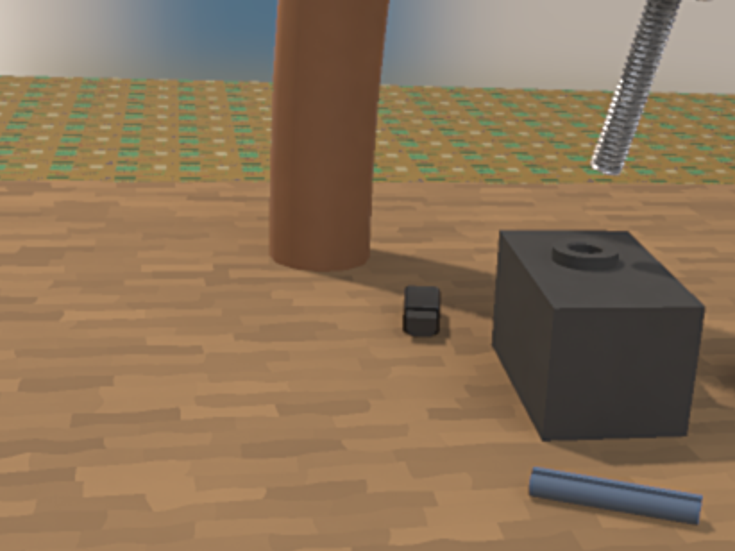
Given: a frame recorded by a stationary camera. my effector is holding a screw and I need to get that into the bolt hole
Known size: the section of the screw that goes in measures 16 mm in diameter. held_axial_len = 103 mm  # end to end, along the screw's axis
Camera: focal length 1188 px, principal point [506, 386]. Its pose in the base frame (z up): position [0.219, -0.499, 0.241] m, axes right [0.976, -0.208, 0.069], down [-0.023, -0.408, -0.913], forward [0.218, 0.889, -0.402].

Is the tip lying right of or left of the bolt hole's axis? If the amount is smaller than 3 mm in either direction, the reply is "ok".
right

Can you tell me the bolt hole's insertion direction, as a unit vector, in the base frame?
[0.00, 0.00, -1.00]

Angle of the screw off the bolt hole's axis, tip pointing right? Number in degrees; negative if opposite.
-13

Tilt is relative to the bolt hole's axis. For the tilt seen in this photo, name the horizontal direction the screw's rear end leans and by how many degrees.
Right, 13°

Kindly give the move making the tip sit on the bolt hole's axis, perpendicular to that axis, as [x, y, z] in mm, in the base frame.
[-8.2, -7.4, 0.0]

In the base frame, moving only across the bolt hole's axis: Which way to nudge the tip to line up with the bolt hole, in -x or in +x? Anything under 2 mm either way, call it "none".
-x

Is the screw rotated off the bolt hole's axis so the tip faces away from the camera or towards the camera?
away

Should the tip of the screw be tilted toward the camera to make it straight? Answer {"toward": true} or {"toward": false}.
{"toward": true}

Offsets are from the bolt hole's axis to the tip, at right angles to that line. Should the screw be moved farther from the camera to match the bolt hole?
No
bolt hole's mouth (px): [585, 247]
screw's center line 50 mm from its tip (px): [639, 70]
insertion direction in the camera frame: [-0.07, 0.91, 0.40]
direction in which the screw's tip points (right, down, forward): [-0.27, 0.81, 0.52]
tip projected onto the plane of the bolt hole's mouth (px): [597, 243]
